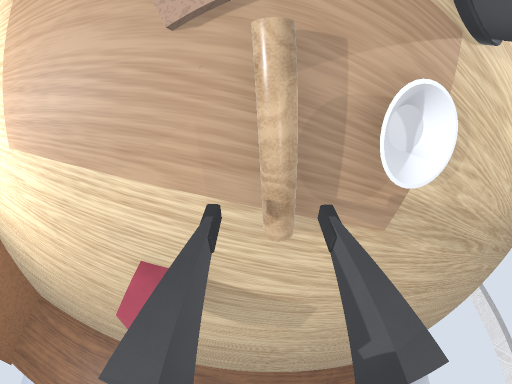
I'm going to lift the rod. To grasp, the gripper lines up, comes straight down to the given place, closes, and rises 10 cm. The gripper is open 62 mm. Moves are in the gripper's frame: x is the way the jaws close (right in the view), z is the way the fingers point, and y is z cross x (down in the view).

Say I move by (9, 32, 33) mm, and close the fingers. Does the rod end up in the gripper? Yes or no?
Yes

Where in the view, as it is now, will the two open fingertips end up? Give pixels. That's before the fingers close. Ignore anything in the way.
(241, 219) and (313, 219)
